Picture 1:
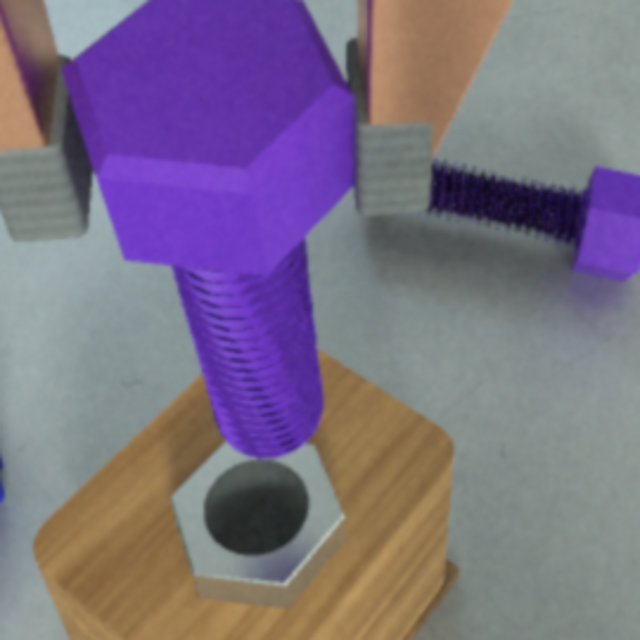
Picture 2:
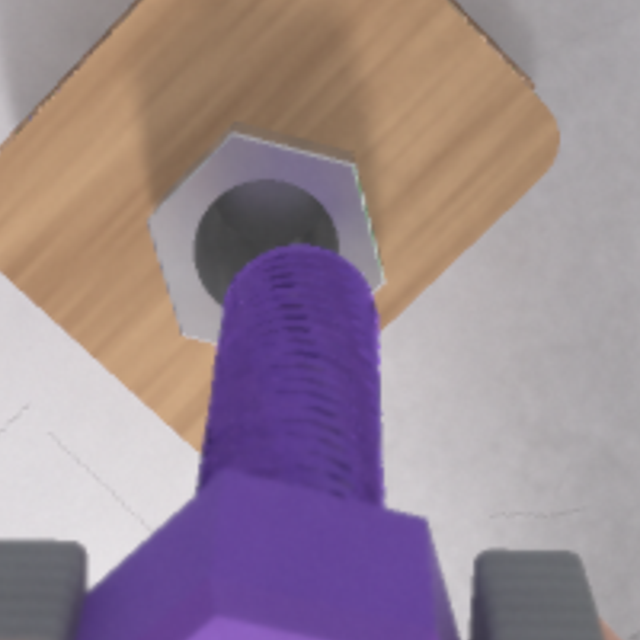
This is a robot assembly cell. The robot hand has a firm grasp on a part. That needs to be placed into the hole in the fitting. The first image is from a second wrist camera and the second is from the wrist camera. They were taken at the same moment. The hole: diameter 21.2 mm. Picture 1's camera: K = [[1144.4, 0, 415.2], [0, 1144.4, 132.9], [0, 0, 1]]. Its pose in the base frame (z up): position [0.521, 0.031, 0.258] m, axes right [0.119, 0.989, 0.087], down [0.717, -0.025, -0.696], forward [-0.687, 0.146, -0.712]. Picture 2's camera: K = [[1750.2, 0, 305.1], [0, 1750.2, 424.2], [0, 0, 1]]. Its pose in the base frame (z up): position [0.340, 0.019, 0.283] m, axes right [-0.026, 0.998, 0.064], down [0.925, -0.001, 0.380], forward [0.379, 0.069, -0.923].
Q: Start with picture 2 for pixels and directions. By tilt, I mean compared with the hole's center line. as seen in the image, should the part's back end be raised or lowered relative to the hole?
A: it should be raised.
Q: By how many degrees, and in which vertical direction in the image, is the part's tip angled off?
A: 8° up
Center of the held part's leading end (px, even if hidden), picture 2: [300, 314]
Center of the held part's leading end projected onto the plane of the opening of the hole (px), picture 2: [300, 253]
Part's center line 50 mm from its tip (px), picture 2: [288, 512]
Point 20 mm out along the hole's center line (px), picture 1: [248, 451]
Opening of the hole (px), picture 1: [256, 505]
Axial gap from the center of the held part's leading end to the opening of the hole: 33.2 mm
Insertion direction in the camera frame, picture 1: [-0.02, 0.73, 0.68]
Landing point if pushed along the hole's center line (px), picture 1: [280, 503]
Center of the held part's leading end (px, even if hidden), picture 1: [269, 409]
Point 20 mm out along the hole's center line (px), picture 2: [264, 286]
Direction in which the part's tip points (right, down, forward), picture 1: [-0.01, 0.63, 0.78]
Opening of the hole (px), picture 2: [266, 251]
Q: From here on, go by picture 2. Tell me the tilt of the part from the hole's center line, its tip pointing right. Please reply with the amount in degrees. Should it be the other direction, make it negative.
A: 2
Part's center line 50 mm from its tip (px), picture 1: [241, 261]
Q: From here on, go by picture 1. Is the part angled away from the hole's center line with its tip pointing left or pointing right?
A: Right
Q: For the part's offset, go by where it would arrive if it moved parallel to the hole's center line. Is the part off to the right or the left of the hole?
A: It's off to the right.
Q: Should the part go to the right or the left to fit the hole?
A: It should go to the left.
